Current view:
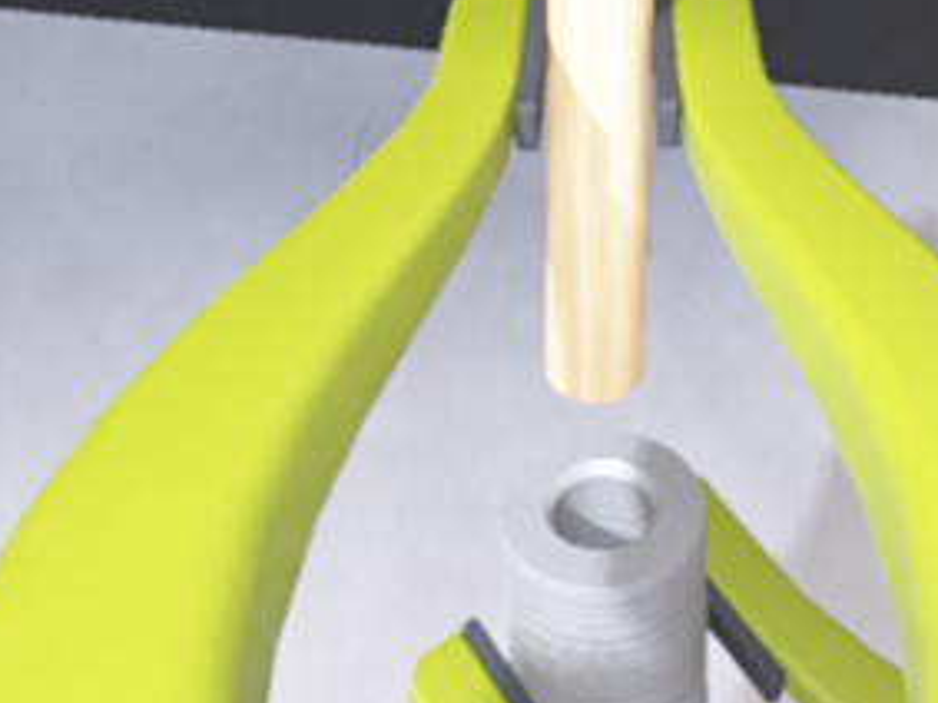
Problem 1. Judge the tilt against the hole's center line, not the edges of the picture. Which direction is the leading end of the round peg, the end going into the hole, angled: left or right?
left
